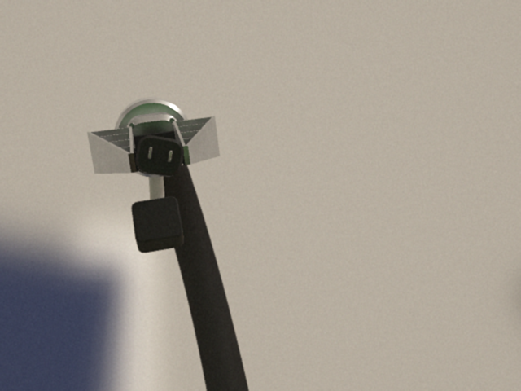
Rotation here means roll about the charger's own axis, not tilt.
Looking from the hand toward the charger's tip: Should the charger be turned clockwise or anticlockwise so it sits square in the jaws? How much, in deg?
Clockwise, 17.6°

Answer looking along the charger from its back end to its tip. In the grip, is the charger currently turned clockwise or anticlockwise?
Anticlockwise

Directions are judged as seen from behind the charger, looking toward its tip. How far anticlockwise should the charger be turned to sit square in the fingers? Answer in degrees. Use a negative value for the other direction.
-17.6
